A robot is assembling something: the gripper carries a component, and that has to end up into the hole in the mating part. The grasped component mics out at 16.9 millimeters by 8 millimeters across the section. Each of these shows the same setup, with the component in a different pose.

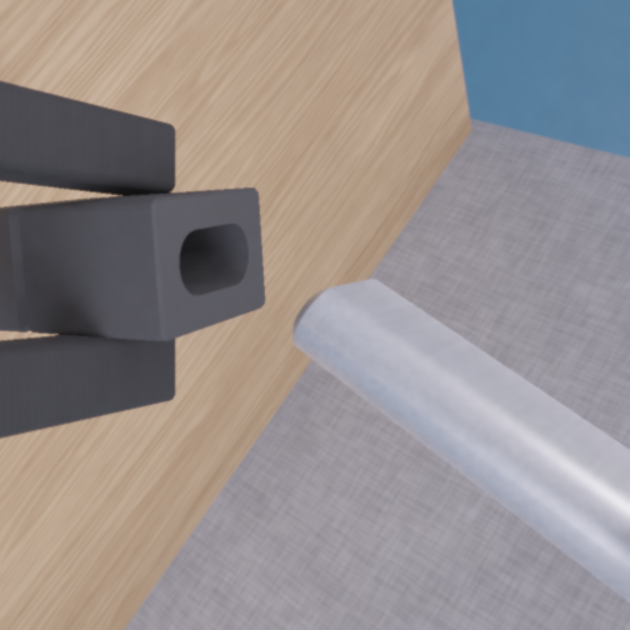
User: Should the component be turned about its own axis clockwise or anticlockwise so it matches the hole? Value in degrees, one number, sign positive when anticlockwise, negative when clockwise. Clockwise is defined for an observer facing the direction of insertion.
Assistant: 2
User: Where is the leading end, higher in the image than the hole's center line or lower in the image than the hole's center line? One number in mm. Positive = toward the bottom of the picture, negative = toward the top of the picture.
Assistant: 5.7
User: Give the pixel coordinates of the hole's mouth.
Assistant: (216, 258)

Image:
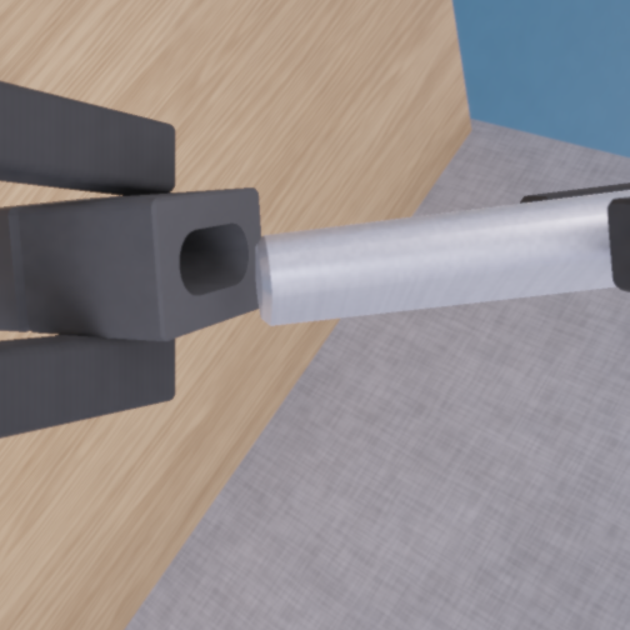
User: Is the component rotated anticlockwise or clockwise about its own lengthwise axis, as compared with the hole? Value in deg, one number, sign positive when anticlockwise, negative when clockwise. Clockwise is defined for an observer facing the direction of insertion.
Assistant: -28
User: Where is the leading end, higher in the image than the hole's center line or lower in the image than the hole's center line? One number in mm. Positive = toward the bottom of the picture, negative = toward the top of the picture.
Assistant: 3.1
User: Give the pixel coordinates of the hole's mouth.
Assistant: (216, 258)

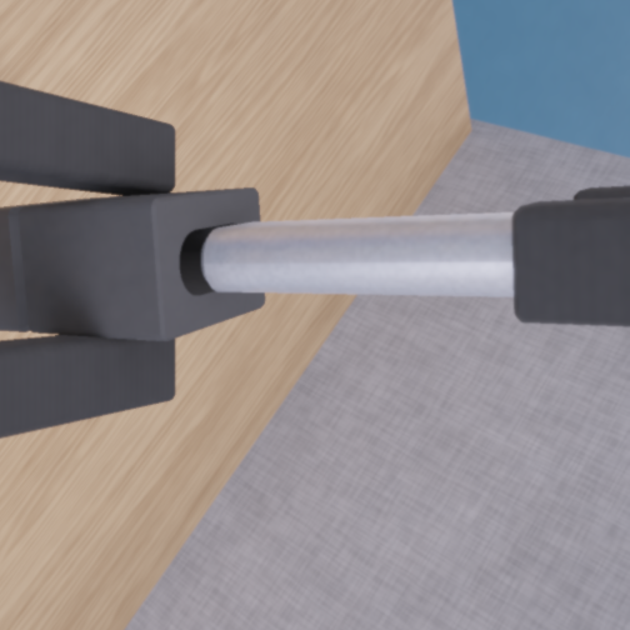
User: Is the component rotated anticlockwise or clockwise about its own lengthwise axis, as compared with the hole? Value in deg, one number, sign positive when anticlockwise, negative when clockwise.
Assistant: 0
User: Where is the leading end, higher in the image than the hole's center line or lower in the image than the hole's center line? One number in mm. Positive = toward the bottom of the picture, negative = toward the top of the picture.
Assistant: -0.3
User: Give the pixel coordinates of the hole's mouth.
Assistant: (216, 258)

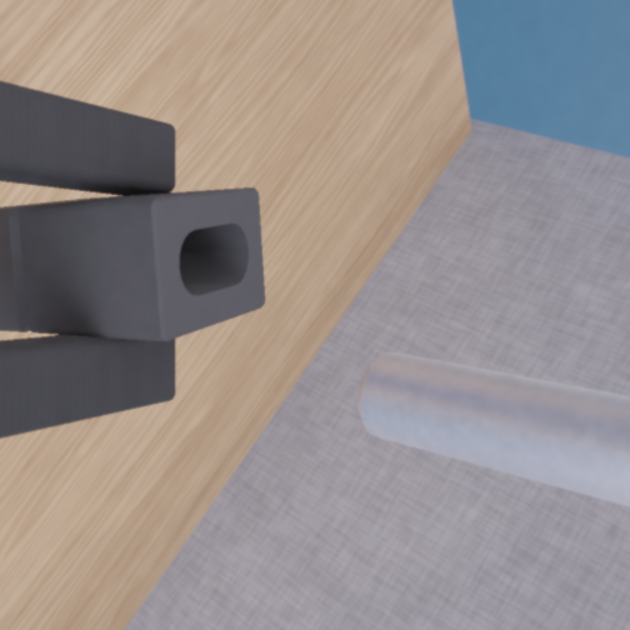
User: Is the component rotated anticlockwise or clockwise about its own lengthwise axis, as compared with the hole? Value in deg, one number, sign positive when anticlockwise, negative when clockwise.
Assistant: -17
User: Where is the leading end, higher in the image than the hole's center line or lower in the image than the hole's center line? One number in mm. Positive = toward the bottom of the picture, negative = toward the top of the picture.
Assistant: 14.5
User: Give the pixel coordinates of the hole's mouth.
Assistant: (216, 258)

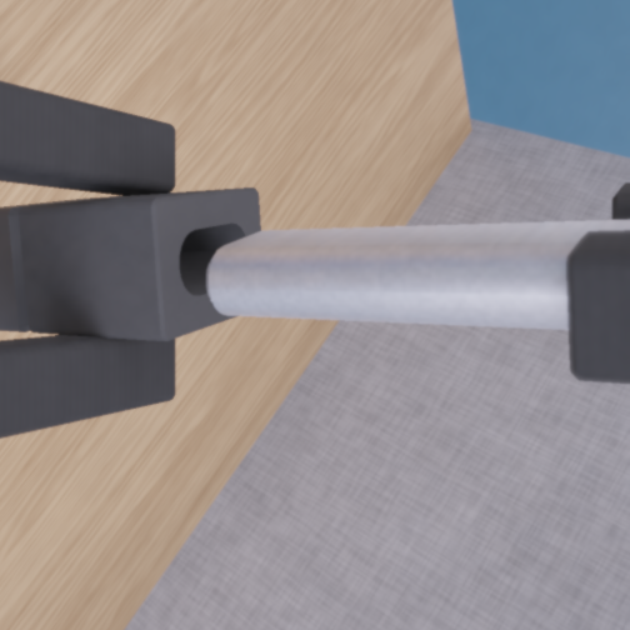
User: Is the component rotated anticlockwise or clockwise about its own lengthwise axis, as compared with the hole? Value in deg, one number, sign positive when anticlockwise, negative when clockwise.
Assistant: 6
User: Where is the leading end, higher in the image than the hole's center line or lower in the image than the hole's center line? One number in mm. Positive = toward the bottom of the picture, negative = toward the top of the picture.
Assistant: 1.6
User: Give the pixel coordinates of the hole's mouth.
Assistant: (216, 258)

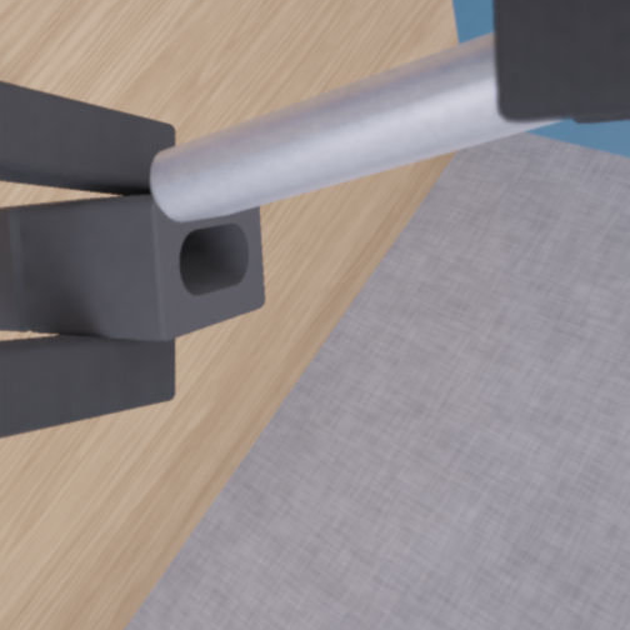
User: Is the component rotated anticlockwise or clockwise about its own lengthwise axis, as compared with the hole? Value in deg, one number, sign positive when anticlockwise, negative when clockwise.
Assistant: 0
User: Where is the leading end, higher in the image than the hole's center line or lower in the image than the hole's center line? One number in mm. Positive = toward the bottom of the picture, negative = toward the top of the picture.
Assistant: -8.8
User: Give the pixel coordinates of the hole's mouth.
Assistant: (216, 258)

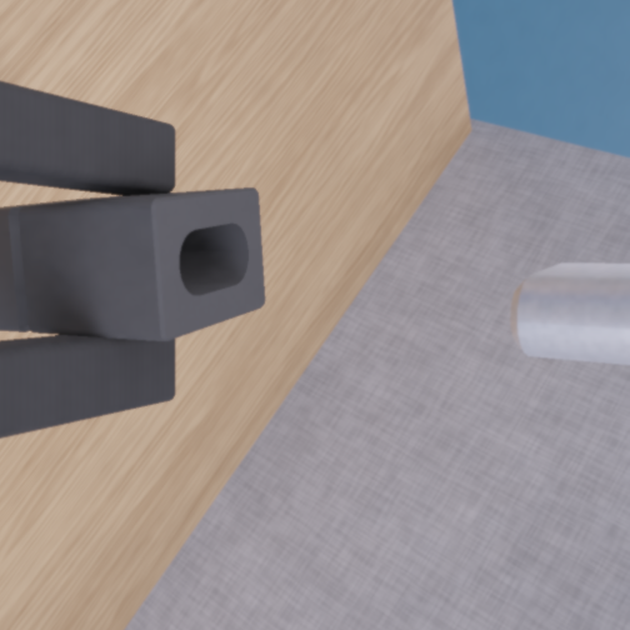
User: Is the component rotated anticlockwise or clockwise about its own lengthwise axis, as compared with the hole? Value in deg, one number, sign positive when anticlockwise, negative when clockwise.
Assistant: 0
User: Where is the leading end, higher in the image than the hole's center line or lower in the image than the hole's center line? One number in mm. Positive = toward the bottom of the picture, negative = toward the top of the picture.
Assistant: 5.2
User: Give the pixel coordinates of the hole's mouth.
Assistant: (216, 258)
